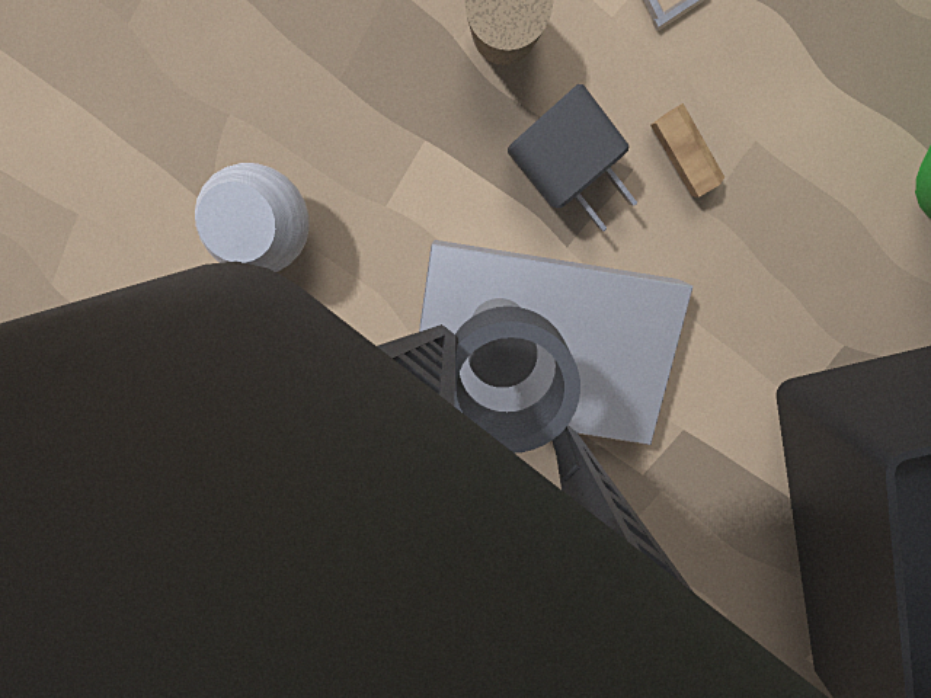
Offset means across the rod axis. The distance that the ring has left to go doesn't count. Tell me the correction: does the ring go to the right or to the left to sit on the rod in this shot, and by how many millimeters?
To the left, 1 millimeter
